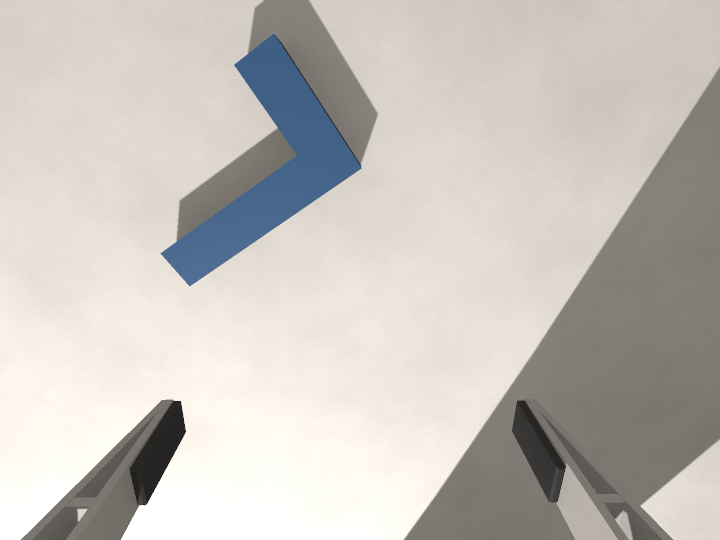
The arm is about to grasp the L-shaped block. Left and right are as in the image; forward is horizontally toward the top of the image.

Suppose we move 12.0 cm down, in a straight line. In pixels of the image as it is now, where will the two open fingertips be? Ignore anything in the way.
(273, 261) and (428, 262)

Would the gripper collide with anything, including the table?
Yes

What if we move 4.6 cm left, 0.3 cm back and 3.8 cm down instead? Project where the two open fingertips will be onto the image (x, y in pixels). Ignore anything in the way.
(91, 348) and (336, 348)

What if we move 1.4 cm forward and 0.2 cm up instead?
(171, 374) and (524, 374)

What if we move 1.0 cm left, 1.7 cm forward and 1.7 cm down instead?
(162, 324) and (461, 324)

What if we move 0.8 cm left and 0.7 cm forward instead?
(145, 391) and (484, 390)

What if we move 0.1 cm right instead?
(189, 415) and (518, 414)

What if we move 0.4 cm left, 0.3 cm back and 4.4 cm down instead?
(224, 338) and (456, 339)

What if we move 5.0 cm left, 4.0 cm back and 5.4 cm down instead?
(124, 408) and (328, 408)
